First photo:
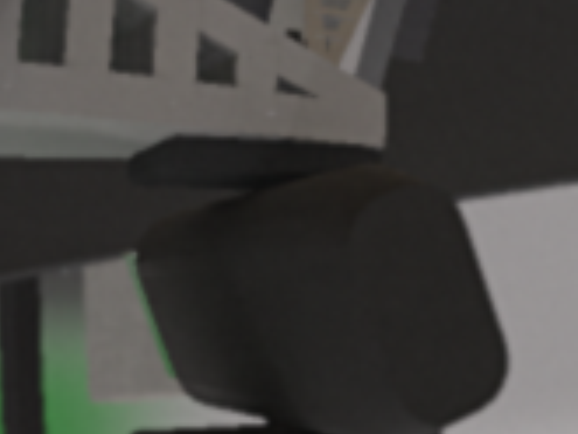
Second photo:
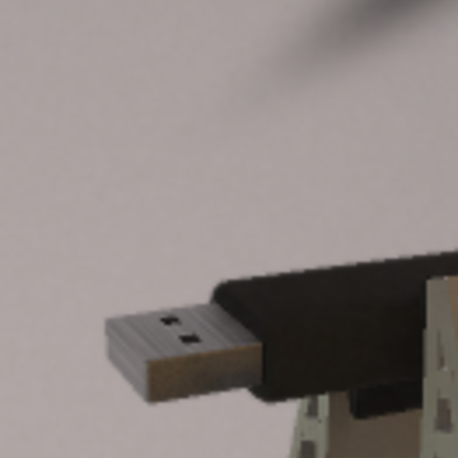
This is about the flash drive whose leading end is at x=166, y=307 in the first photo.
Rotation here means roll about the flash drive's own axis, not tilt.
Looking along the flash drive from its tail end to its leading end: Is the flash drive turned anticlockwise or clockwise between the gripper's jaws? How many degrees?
22° anticlockwise
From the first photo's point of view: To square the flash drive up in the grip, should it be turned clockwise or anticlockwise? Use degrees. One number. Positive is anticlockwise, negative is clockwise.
-22
